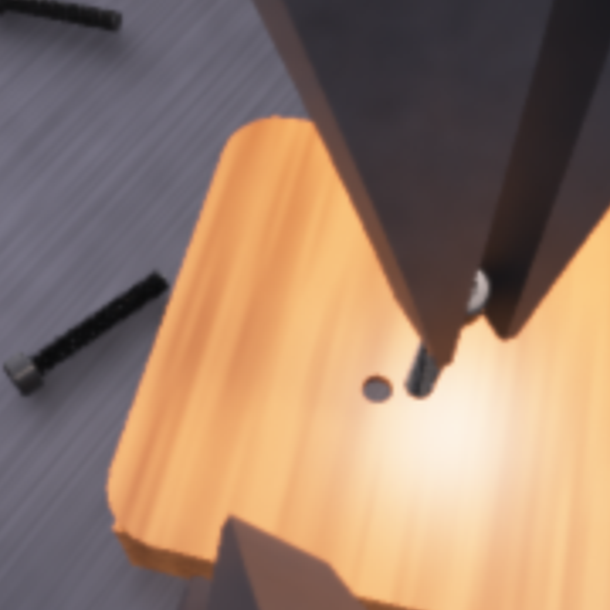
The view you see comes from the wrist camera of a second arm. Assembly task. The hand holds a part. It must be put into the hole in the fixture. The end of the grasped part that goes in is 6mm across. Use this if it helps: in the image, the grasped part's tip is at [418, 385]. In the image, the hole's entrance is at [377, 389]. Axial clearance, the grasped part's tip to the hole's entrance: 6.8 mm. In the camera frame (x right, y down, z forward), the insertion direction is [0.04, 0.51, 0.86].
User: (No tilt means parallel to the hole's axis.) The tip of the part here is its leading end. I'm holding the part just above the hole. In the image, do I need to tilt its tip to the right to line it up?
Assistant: Yes

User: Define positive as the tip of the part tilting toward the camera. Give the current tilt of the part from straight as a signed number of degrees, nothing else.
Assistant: -5

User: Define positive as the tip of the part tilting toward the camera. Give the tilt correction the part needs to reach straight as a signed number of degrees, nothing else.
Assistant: 5

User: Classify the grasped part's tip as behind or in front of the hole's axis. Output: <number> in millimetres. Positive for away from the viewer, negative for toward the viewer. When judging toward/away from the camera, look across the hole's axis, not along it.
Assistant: -1.2

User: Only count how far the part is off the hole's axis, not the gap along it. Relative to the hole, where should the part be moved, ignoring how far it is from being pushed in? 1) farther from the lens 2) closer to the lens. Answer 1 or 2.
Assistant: 1

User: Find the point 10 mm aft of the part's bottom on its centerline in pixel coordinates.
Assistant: [427, 365]

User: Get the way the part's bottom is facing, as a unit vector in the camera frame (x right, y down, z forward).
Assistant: [-0.02, 0.43, 0.90]

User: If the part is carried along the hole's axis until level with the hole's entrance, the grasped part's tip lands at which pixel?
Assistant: [415, 401]
